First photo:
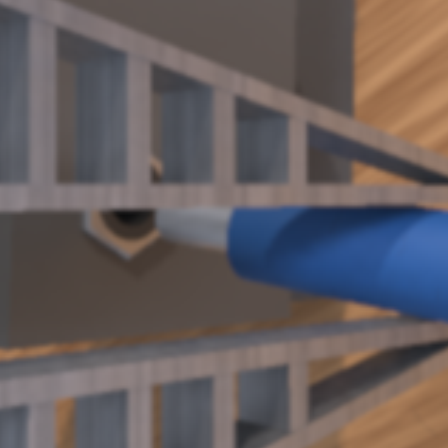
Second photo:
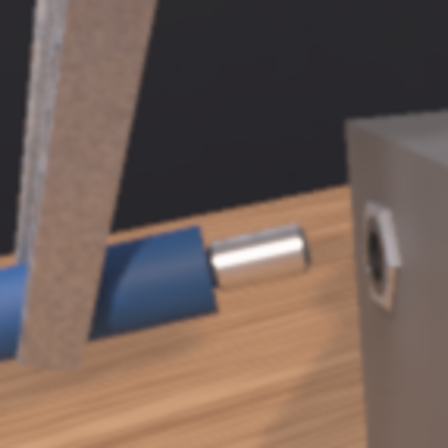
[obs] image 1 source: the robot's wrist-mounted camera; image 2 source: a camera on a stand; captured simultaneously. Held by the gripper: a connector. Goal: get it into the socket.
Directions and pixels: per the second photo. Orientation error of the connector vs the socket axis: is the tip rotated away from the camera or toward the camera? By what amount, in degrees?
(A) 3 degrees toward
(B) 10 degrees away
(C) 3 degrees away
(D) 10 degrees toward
D
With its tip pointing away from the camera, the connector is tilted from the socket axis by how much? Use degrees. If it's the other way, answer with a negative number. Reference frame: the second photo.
-10
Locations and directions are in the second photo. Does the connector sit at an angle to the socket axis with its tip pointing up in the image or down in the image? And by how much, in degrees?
Up, 6 degrees
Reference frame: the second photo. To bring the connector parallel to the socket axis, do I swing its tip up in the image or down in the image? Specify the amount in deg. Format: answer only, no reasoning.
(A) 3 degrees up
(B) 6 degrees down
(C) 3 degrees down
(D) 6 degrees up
B
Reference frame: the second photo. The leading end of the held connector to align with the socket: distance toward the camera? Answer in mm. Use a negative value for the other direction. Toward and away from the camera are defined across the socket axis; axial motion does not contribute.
1
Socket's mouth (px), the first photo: (133, 198)
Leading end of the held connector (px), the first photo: (168, 213)
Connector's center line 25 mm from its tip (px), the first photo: (385, 254)
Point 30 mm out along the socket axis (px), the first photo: (358, 198)
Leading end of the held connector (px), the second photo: (308, 246)
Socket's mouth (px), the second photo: (375, 256)
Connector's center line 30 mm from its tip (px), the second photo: (36, 307)
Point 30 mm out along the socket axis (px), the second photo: (100, 287)
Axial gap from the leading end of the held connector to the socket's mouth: 7 mm
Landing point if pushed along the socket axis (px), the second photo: (371, 239)
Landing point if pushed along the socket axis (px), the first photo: (120, 212)
